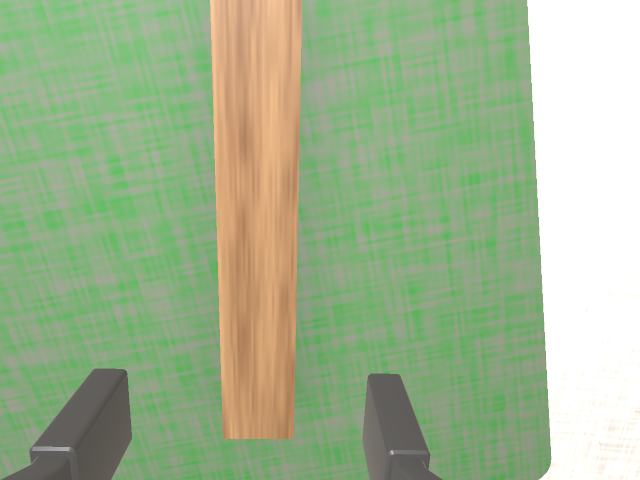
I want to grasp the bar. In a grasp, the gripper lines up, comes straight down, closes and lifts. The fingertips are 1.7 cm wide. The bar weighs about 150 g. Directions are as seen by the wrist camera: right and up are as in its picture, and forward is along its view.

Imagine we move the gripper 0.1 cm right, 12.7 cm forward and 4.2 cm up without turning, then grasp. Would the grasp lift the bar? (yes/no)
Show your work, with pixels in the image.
Open fingertips: (233, 236) and (343, 240)
Their height above the table: 1.7 cm
Way in: a finger hits the bar at (229, 223).
Answer: no
